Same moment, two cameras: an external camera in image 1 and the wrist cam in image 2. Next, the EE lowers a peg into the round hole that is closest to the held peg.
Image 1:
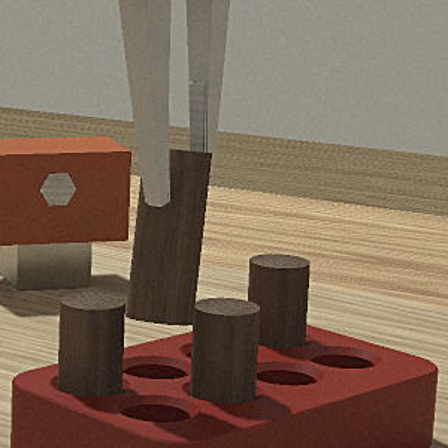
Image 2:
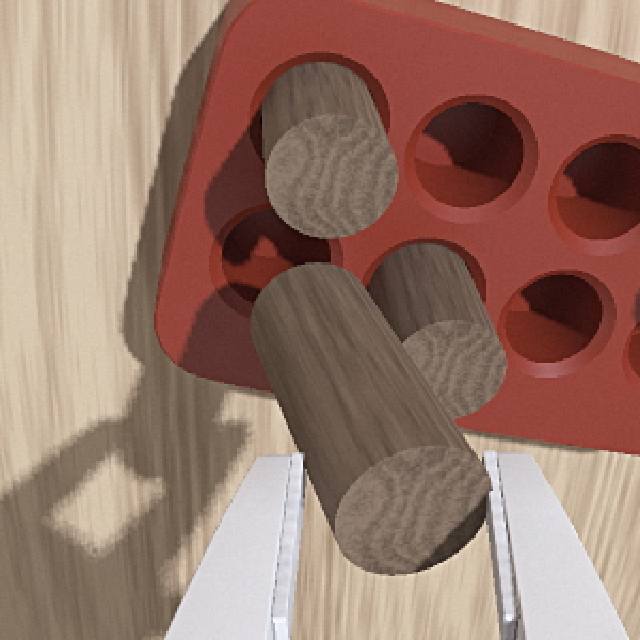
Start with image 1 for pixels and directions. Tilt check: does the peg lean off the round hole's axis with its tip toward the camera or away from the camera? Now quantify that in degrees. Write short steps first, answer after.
Tip at (159, 320)
30 mm back along its center line: (171, 208)
If it were straight, that would be at (163, 210)
The difference has a component of 4.0 px away from the camera
At about 0.79 px/mm, that's 4.0 / 0.79 = 5.1 mm
Its tail end leans asin(5.1 / 30) = 10° that way, so its tip points toward the camera
Final answer: toward, 10 degrees
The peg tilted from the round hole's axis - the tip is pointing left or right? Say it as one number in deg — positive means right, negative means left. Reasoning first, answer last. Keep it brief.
Tip at (159, 320)
30 mm back along its center line: (171, 208)
If it were straight, that would be at (163, 210)
The difference has a component of 7.9 px right
At about 3.81 px/mm, that's 7.9 / 3.81 = 2.1 mm
Its tail end leans asin(2.1 / 30) = 4° that way, so its tip points left
Final answer: -4
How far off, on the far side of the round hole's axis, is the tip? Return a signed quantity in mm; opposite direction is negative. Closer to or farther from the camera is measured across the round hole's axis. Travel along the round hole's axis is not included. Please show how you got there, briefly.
Image 1: tip at (159, 320), round hole at (156, 408)
Image 2: tip at (311, 319), round hole at (276, 264)
Let g be the gap along the axis, d the offset away from image 1's camera, and s the offset to the right in image 1
s ≈ -0.2 mm
In image 1 it looks 23.4 mm out along the axis: 0.95 g + 0.32 d = 23.4
In image 2 it looks 4.4 mm across the axis (right is positive): 0.9 d + 0.43 s = 4.4
Solving: g = 23.0 mm, d = 5.0 mm
Final answer: 5.0
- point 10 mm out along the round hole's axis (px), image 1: (157, 372)
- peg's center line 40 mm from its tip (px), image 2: (398, 483)
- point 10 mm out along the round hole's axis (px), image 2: (278, 293)
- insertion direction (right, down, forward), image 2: [-0.13, -0.37, 0.92]
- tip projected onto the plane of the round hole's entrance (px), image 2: (302, 250)
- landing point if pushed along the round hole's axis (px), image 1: (155, 402)
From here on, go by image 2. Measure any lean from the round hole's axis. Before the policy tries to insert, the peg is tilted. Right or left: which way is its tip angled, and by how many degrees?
Left, 10 degrees
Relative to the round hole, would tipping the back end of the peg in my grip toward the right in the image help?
No
